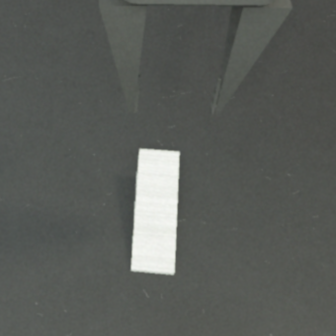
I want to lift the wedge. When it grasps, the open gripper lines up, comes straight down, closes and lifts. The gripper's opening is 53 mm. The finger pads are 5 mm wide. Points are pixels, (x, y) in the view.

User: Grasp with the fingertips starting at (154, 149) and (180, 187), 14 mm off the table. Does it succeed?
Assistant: No.
